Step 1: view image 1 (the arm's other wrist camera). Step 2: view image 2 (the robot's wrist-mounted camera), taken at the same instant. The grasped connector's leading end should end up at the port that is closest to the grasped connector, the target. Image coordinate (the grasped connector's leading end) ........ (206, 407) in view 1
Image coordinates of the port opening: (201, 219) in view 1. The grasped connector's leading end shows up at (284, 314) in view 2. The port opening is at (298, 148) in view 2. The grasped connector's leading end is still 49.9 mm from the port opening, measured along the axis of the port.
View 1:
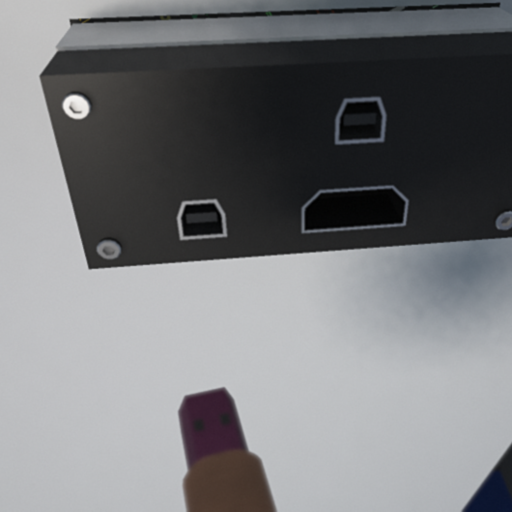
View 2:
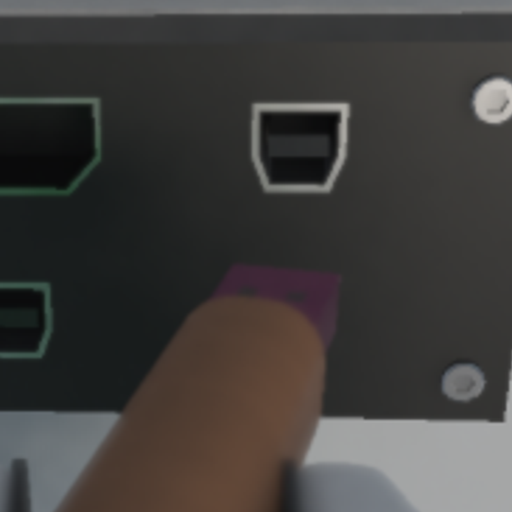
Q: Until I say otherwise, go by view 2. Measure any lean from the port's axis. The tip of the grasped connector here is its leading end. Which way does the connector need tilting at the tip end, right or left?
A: Left
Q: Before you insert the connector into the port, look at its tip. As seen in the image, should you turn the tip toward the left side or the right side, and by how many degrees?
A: The left side, 10 degrees
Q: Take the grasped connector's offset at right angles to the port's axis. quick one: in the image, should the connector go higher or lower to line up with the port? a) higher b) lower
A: b
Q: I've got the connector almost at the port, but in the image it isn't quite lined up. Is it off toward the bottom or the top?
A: top
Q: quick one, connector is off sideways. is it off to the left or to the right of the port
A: to the left
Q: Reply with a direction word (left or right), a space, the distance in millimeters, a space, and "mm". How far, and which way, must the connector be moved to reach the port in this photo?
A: right 0.9 mm
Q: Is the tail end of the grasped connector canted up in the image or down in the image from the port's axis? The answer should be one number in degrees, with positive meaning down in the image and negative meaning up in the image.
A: 0
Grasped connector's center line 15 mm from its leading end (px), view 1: (228, 500)
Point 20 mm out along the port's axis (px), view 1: (200, 276)
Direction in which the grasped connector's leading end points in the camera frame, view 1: [-0.29, -0.55, 0.78]
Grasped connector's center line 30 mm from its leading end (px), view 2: (185, 500)
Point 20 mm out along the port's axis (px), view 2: (297, 205)
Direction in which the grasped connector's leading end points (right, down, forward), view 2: [0.27, -0.53, 0.81]
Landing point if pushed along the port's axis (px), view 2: (290, 139)
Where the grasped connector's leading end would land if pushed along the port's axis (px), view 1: (206, 223)
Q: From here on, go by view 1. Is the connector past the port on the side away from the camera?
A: Yes
